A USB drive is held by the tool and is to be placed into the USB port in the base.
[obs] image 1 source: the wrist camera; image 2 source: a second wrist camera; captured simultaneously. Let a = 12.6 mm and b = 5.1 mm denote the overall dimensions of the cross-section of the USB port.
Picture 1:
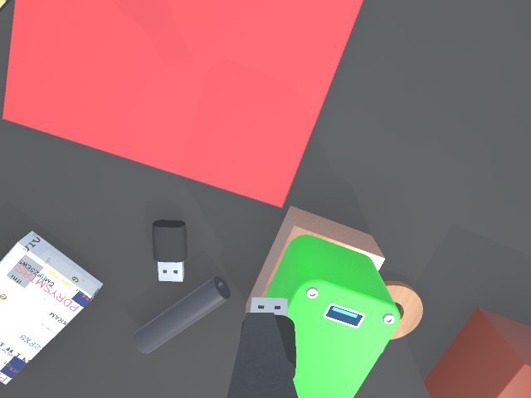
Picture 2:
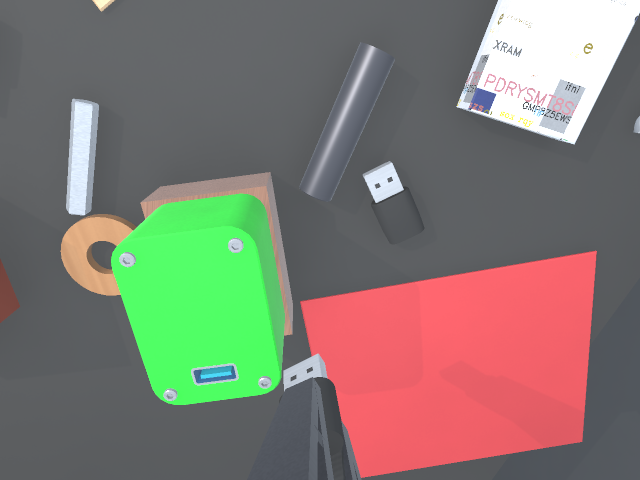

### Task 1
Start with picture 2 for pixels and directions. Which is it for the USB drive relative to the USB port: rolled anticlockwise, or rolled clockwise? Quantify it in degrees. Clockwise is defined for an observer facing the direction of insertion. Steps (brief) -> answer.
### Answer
Across its leading end, its midline runs from (286, 375) to (321, 358)
Matched to the USB port, that would run from (284, 370) to (323, 363)
So it's rolled about 21° anticlockwise
Final answer: 21° anticlockwise
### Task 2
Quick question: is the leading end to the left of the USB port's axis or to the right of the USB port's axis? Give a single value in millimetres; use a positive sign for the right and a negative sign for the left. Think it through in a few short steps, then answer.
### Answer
Leading end at (304, 366), USB port at (214, 374)
Gap along the axis ≈ 4.4 mm
Pushed straight in, it lands at (304, 357)
Its miss has a component of 85.9 px to the right
Scale that way ≈ 3.25 px/mm
Offset = 85.9 / 3.25 = 26.4 mm
Final answer: 26.4
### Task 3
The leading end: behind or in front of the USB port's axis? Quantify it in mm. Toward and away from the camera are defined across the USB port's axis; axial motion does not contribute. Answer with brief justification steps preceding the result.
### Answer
Picture 2: leading end at (304, 366), USB port at (214, 374)
Picture 1: leading end at (269, 303), USB port at (344, 315)
Let g be the gap along the axis, d the offset away from picture 2's camera, and s the offset to the right in picture 2
s ≈ 26.5 mm
In picture 2 it looks -7.7 mm out along the axis: 0.63 g + 0.77 d - 0.11 s = -7.7
In picture 1 it looks -10.0 mm out along the axis: 0.63 g - 0.43 d - 0.64 s = -10.0
Solving: g = 4.4 mm, d = -9.8 mm
Final answer: 9.8 mm in front
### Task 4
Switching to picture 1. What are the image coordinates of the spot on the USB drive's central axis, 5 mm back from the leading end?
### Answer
(269, 312)
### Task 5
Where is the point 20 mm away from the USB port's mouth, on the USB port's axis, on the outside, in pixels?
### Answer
(357, 357)
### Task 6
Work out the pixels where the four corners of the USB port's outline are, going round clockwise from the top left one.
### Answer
(331, 304), (363, 315), (356, 326), (325, 316)
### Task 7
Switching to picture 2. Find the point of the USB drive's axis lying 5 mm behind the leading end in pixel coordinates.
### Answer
(305, 377)
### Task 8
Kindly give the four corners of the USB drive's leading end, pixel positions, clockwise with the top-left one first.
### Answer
(282, 370), (318, 352), (325, 363), (290, 380)
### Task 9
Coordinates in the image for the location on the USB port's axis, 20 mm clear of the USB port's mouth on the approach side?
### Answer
(201, 422)
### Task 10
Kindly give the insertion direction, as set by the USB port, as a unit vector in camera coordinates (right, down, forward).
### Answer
[-0.05, -0.37, 0.93]
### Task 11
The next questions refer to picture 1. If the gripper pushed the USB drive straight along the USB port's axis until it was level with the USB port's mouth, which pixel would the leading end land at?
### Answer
(269, 295)
